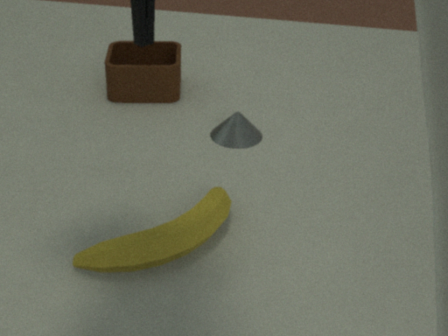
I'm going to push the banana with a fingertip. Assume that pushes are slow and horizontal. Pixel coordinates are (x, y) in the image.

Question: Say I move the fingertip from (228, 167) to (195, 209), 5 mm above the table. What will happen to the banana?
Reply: It slides along with almost no turn.
